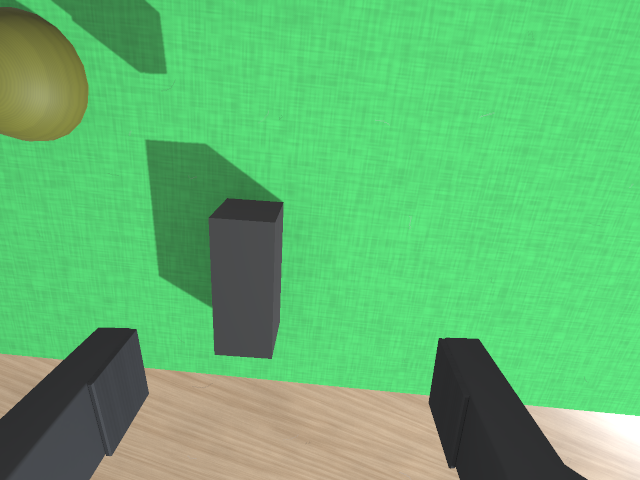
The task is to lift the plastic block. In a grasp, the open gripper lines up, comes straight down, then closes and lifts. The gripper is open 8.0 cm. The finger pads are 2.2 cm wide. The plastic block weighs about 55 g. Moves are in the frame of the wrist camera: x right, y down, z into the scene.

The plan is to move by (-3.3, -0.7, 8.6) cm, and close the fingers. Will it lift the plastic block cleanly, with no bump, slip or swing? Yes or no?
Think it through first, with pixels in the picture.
Open fingertips: (156, 294) and (315, 298)
Their height above the table: 1.5 cm
Way in: clear.
The fingers overlap it by 1.6 cm from their tips.
Width at the pads: 2.8 cm
Once gripped, the pads press on it head-on.
Weight: about 55 g
Center of mass: (249, 277), 1.0 cm horizontally from the middle of where it's gripped
The pads can hold that.
Answer: Yes
